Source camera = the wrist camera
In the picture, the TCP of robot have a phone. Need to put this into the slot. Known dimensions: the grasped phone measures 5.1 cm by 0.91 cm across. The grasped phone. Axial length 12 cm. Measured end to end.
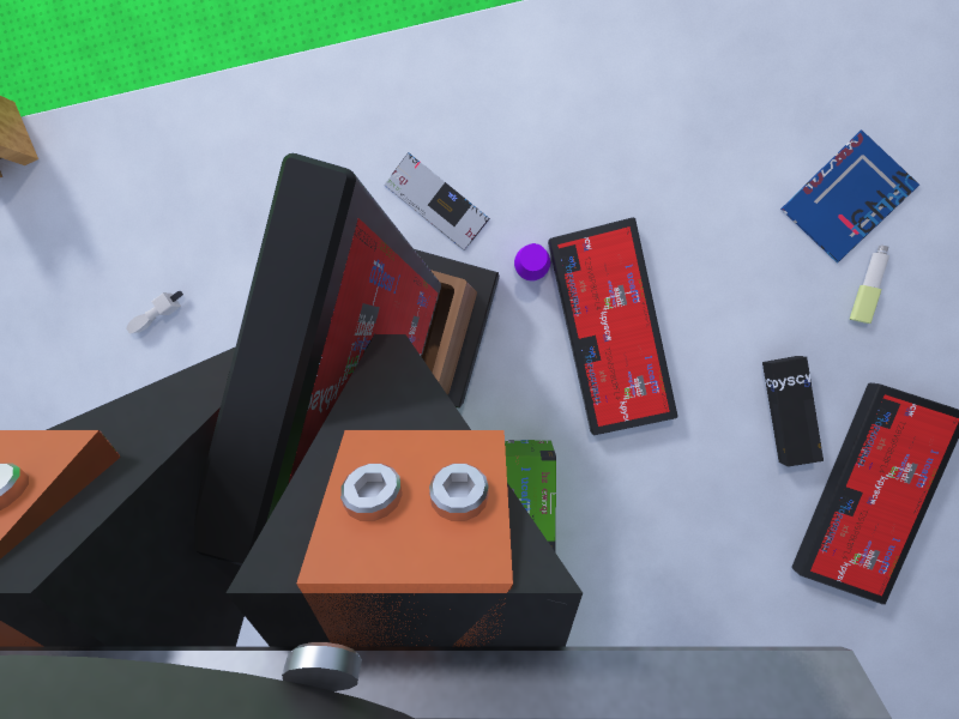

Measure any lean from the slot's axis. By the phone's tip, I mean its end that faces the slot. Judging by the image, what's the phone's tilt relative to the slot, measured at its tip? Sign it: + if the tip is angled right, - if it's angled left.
-5°
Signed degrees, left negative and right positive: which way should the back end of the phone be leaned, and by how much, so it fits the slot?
-5°
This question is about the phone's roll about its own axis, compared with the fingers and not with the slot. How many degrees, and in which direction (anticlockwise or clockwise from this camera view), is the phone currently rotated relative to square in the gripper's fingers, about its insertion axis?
16°, clockwise
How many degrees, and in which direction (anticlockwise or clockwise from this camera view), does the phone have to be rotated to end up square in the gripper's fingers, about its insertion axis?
16°, anticlockwise
